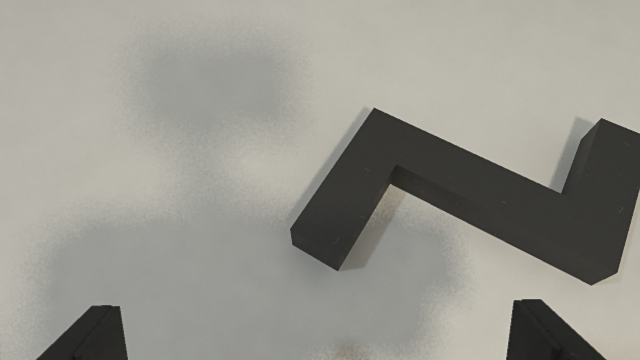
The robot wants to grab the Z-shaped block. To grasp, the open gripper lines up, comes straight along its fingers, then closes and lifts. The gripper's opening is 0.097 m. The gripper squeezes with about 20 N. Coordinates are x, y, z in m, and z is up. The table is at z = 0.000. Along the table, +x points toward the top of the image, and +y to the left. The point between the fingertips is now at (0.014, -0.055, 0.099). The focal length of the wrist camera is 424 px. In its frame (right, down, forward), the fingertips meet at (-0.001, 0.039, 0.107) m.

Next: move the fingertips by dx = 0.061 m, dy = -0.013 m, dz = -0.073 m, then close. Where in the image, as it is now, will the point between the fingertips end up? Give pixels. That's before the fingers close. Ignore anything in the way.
(345, 225)

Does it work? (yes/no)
no

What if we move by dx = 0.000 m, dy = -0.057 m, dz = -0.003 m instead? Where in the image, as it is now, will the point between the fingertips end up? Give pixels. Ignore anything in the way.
(537, 337)

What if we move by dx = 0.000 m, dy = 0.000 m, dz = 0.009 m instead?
(317, 328)

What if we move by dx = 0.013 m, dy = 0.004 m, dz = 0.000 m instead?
(304, 285)

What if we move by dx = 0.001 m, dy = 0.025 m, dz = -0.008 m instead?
(225, 334)

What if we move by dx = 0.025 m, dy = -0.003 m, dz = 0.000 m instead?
(329, 242)

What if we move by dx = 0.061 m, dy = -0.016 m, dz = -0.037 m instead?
(358, 191)

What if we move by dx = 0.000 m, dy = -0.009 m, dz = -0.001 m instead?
(353, 335)

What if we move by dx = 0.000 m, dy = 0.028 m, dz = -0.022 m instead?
(225, 347)
